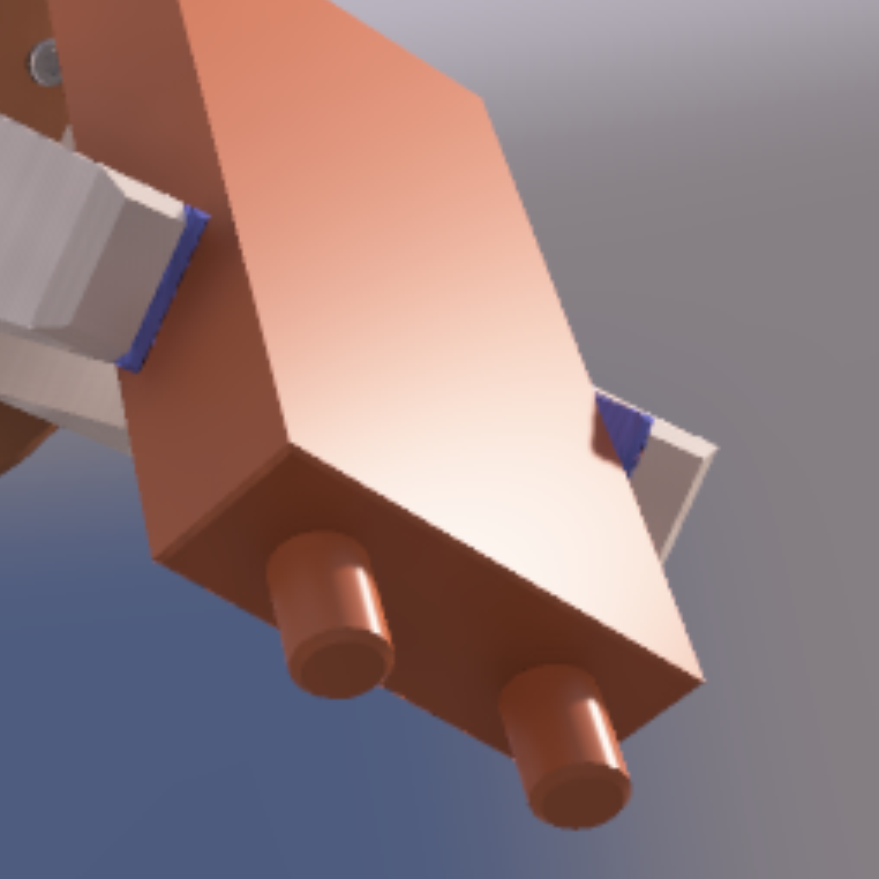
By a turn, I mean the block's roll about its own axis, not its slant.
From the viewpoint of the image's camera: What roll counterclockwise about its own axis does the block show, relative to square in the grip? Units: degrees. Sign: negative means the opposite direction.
-6.1
